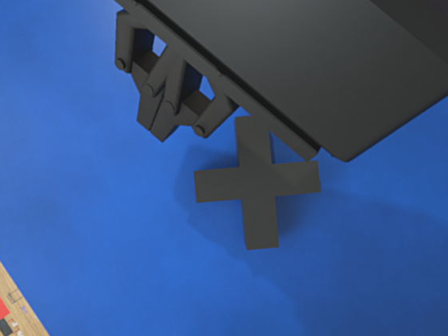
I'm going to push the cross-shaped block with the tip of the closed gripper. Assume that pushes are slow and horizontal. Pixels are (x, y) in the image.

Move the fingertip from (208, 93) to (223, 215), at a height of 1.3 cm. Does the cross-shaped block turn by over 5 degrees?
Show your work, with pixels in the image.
In the image, it goes mostly down.
The center of mass is at (255, 181).
The push's line passes left of the center of mass.
Pushing down, left of the center of mass, turns it counterclockwise.
Answer: Yes.
